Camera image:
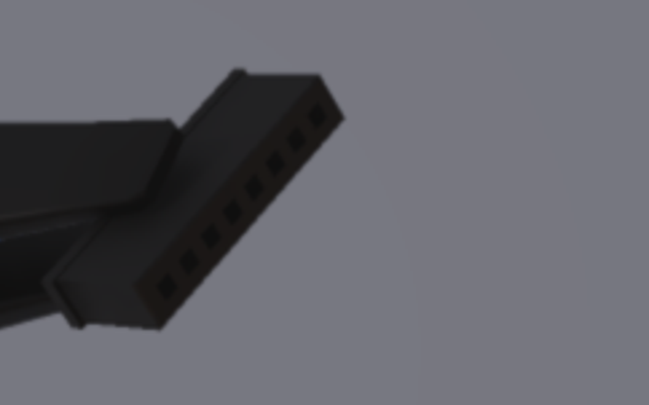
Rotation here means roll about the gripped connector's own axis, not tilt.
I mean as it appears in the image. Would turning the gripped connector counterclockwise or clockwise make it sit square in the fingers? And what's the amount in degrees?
11.0° counterclockwise
